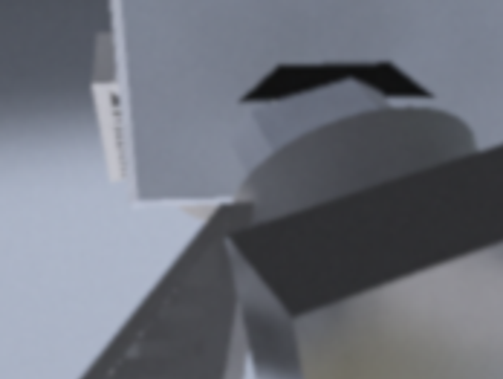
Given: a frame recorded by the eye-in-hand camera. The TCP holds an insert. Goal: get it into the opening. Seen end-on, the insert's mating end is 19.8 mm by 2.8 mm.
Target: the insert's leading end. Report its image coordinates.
[303, 104]
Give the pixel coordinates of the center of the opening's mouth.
[335, 81]
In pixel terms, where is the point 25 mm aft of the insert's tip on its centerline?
[369, 197]
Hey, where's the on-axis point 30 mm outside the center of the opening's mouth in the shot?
[317, 196]
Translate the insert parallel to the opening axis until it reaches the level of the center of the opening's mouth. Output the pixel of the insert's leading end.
[306, 87]
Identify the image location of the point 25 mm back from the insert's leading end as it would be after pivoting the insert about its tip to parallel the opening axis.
[282, 204]
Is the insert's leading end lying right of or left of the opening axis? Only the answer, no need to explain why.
left
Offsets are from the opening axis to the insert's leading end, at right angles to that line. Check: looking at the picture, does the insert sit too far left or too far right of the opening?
Too far left
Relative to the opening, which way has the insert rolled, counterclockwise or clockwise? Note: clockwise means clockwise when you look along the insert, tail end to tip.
counterclockwise
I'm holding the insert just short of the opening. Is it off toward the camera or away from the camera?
It's off away from the camera.
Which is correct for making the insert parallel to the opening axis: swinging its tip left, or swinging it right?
right
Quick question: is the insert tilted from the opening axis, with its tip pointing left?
yes
